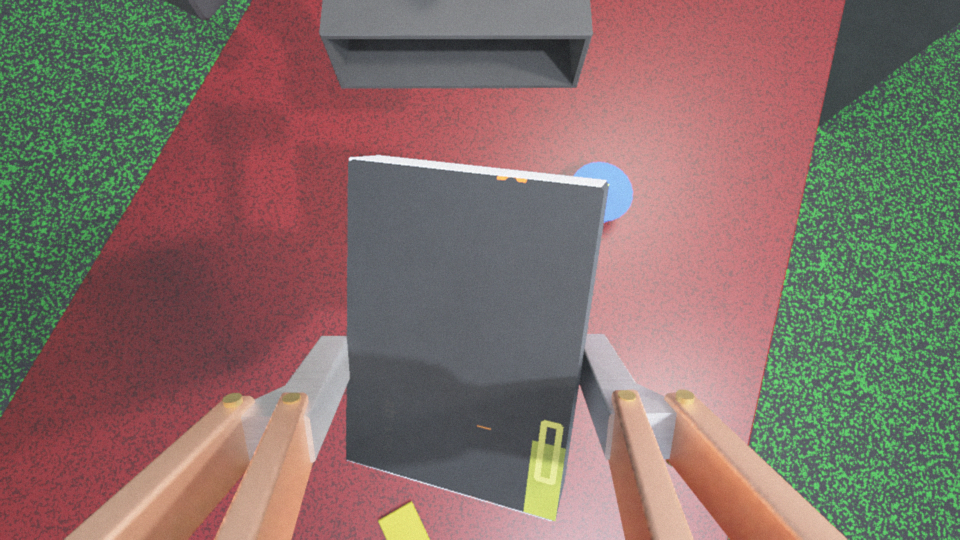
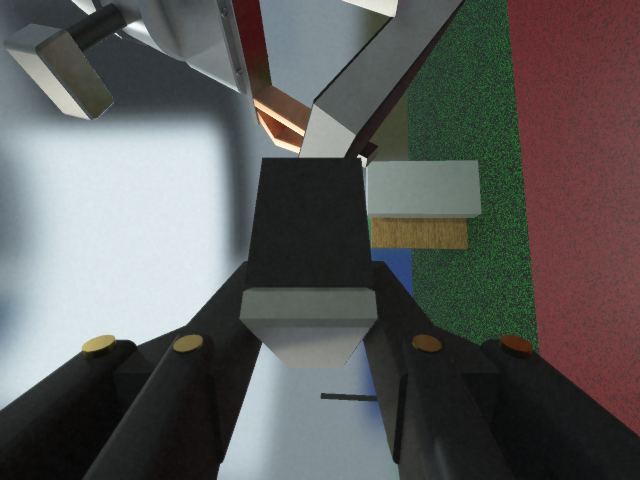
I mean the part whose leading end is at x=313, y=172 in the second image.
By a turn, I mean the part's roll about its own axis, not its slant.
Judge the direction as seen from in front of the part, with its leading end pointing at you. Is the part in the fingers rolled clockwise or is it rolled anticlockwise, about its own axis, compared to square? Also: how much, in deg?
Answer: clockwise, 18 degrees
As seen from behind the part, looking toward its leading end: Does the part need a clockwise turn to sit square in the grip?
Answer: yes
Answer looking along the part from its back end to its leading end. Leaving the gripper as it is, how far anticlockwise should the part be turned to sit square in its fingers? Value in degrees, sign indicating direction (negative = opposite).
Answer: -18
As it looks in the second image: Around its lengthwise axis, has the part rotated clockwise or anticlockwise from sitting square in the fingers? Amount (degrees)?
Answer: clockwise, 18 degrees
